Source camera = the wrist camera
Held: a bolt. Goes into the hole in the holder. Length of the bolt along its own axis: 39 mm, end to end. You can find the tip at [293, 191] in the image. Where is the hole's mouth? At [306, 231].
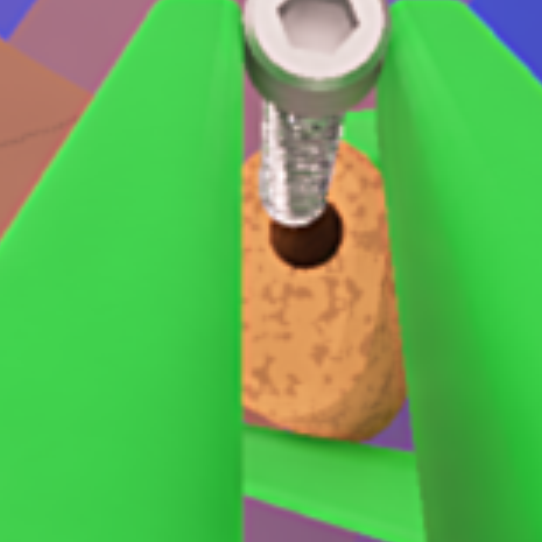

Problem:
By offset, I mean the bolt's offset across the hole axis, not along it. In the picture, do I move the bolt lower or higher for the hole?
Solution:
Move it lower in the picture.

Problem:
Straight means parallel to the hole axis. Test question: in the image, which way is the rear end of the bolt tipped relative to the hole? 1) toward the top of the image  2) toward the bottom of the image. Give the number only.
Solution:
1

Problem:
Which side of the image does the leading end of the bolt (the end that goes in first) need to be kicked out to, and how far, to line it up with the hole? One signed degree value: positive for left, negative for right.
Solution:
-12°

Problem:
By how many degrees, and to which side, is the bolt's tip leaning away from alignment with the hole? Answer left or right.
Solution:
12 degrees, left

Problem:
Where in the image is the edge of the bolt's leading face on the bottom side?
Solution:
[293, 225]

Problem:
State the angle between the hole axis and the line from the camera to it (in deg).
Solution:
15

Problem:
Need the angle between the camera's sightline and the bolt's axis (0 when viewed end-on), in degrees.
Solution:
16

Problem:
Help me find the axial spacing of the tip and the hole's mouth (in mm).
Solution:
7.9

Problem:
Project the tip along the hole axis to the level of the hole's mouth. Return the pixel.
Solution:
[309, 211]

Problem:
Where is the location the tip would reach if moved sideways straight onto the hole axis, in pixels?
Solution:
[290, 212]
